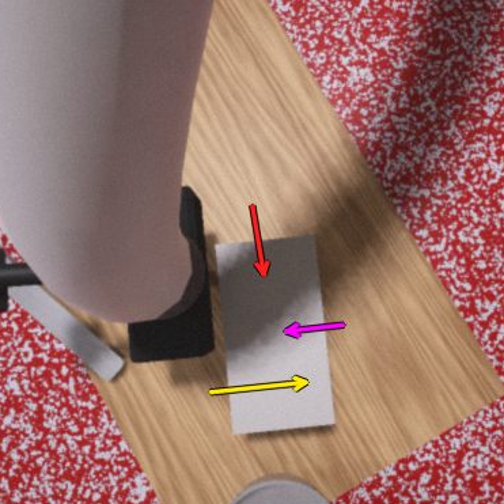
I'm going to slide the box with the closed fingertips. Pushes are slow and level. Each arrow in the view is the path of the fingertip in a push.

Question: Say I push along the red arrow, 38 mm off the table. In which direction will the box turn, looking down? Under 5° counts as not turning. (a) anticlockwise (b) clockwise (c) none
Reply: c
